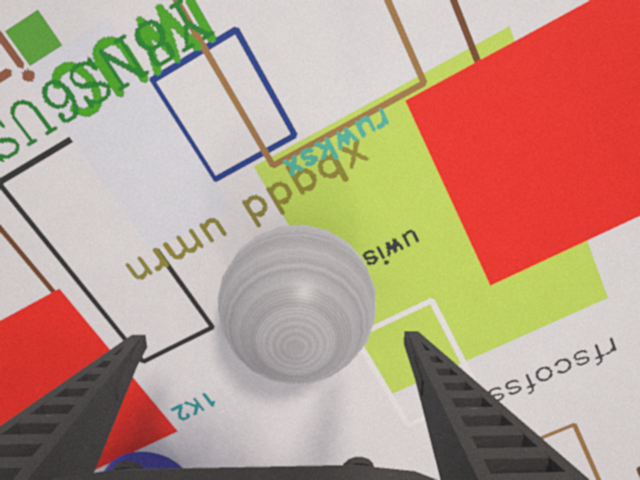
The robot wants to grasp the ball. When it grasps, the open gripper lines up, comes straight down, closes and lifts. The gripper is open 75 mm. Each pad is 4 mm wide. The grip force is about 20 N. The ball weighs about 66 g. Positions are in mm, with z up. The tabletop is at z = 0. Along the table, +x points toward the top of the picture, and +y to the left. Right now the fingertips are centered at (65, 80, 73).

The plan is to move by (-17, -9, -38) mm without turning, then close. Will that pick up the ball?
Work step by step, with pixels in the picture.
Open fingertips: (206, 322) and (406, 320)
Their height above the table: 35 mm
Way in: clear.
The fingers overlap it by 25 mm from their tips.
Width at the pads: 57 mm
Once gripped, the pads press on it about 15° from head-on.
Weight: about 66 g
Center of mass: (297, 302), 5 mm horizontally from the middle of where it's gripped
The pads can hold that.
Answer: Yes
